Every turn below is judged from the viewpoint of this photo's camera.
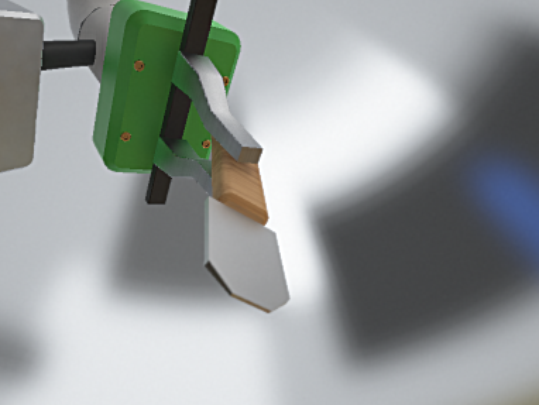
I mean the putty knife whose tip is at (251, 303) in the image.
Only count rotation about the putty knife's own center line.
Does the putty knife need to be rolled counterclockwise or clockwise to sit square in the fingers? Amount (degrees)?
Counterclockwise, 16°

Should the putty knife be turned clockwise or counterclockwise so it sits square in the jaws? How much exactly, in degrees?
Counterclockwise, 16°
